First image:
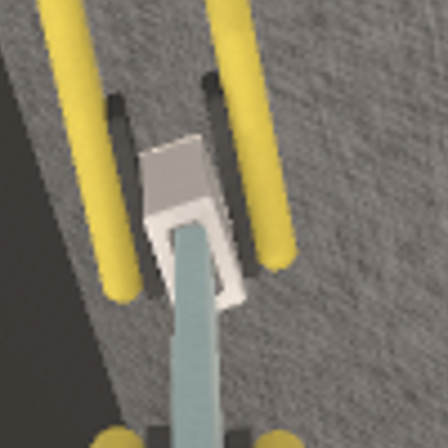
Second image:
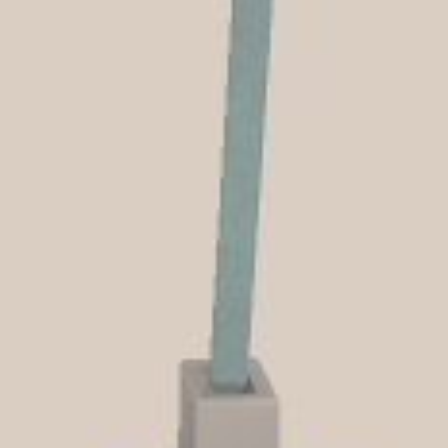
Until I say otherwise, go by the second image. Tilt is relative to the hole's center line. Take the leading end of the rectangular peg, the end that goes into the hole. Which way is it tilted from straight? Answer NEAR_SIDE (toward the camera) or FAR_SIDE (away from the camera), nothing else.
NEAR_SIDE
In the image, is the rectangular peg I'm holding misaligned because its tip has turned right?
No
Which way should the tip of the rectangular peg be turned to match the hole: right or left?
Right
